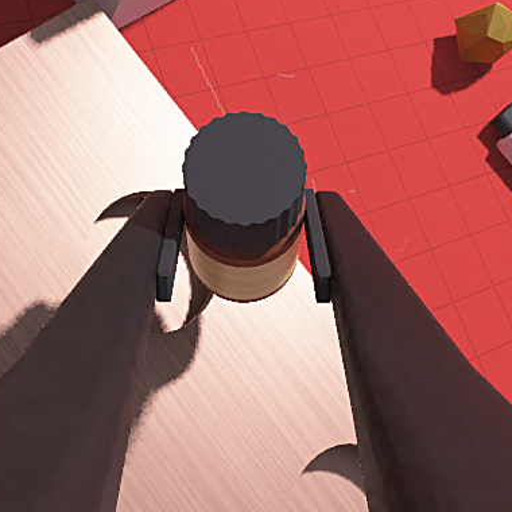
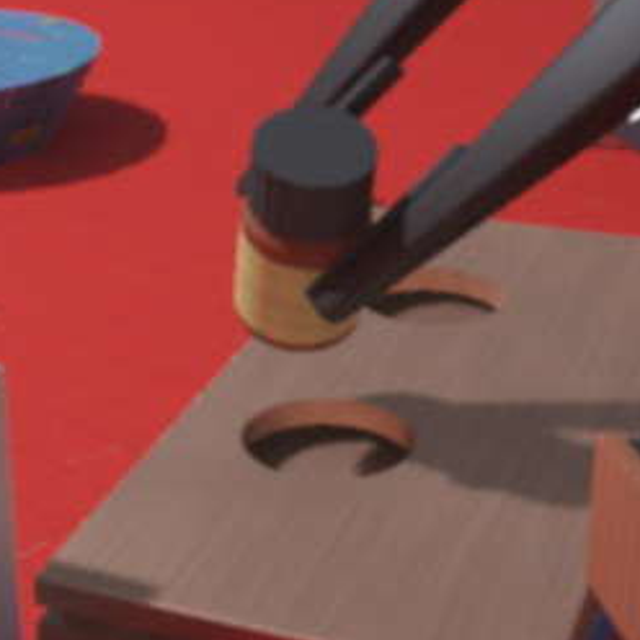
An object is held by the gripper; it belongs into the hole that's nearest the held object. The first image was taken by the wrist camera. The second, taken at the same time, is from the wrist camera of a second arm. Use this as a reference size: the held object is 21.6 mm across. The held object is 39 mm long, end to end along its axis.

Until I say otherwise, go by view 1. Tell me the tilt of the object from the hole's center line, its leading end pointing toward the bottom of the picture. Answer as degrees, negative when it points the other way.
6.3
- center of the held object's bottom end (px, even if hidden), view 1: x=243, y=252
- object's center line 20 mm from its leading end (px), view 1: x=244, y=211
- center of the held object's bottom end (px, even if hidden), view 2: x=296, y=315
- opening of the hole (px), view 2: x=327, y=437
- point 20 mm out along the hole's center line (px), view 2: x=328, y=330
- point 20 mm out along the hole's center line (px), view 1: x=183, y=235
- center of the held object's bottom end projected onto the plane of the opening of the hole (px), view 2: x=295, y=403
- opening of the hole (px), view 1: x=154, y=259
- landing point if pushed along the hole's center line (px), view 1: x=215, y=271
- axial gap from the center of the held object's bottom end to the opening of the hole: 17.2 mm
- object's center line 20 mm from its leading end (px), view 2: x=305, y=231
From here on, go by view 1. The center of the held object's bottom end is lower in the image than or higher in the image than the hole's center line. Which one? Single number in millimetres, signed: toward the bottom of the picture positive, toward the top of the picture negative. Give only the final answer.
1.3
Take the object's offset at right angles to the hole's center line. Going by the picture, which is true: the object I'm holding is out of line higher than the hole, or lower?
lower
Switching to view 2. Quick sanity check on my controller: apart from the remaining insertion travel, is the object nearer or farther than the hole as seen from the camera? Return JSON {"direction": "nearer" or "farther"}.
{"direction": "farther"}
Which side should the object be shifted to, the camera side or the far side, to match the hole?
The camera side, 12.5 mm.
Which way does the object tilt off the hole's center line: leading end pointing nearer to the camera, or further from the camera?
further
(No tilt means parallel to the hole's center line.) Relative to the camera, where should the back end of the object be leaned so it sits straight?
Away from the camera
